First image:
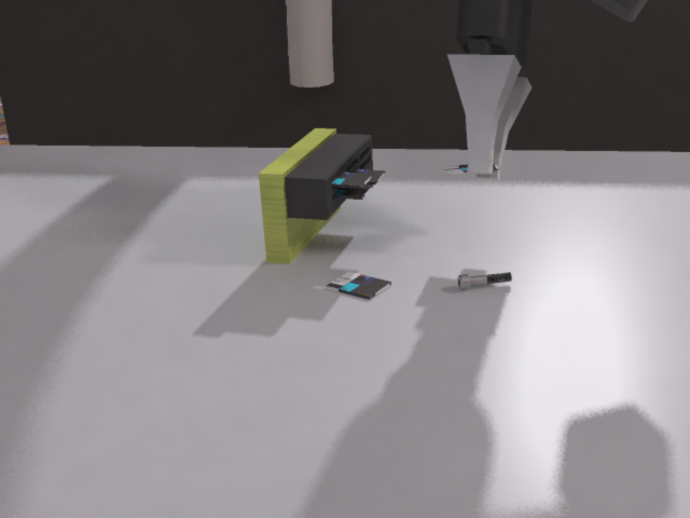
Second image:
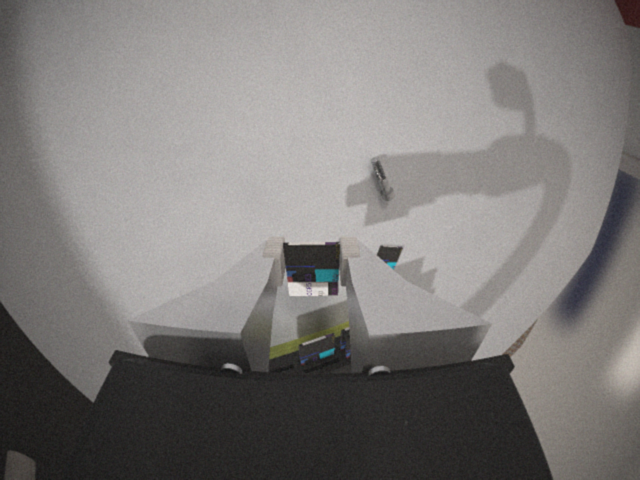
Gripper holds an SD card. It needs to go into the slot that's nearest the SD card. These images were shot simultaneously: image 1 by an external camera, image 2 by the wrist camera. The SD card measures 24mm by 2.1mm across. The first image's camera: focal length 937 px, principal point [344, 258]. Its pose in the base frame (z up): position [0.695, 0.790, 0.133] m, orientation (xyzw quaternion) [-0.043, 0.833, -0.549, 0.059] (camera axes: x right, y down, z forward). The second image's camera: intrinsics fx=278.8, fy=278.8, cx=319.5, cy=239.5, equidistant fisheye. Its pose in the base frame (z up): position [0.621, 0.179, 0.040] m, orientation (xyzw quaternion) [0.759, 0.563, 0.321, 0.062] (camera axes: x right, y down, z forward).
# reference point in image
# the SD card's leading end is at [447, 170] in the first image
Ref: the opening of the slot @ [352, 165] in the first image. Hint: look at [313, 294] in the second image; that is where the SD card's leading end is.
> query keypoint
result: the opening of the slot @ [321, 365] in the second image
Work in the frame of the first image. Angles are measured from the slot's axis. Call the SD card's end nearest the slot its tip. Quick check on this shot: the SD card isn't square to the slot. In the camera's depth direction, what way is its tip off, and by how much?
Toward the camera, 2°

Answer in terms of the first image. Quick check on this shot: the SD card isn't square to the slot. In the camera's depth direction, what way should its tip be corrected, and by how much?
Away from the camera, 2°

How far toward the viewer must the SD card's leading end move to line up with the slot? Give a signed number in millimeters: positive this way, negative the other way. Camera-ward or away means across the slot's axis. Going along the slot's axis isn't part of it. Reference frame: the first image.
4.4

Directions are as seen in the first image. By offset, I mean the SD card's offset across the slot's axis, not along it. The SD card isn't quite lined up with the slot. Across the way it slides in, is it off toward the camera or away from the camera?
away

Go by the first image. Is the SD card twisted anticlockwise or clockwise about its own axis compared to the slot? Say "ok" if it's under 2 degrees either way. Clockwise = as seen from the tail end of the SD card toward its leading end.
clockwise

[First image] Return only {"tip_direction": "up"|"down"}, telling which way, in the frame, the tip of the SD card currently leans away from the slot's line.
{"tip_direction": "down"}

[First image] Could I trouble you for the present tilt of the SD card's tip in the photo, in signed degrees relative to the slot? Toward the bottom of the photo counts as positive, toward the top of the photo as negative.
+7°
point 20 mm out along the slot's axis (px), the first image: [381, 167]
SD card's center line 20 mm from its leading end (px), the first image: [477, 167]
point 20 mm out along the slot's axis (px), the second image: [322, 347]
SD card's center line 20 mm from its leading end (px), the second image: [312, 264]
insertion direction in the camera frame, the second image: [0.00, 0.87, 0.50]
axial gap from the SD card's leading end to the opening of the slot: 63.4 mm
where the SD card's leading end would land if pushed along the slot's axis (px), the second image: [315, 366]
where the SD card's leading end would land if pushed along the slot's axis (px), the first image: [354, 165]
